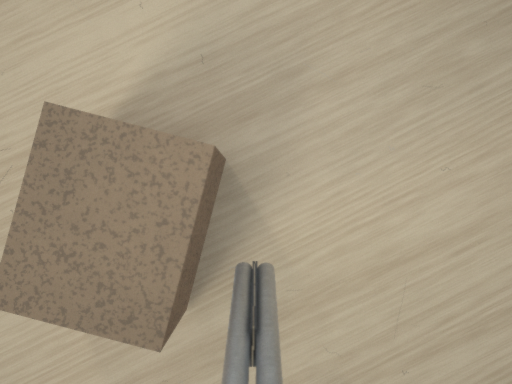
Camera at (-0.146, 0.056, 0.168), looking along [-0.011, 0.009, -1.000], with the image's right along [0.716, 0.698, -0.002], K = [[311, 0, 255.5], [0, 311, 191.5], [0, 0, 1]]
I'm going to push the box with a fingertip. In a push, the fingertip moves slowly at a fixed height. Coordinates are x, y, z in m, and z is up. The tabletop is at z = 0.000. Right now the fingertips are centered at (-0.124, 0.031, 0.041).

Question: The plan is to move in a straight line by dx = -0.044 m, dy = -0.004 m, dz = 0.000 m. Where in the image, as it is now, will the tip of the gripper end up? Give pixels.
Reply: (171, 208)

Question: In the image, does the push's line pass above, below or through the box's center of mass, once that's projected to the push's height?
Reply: Above it

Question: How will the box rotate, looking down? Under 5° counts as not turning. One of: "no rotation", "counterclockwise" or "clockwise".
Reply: counterclockwise
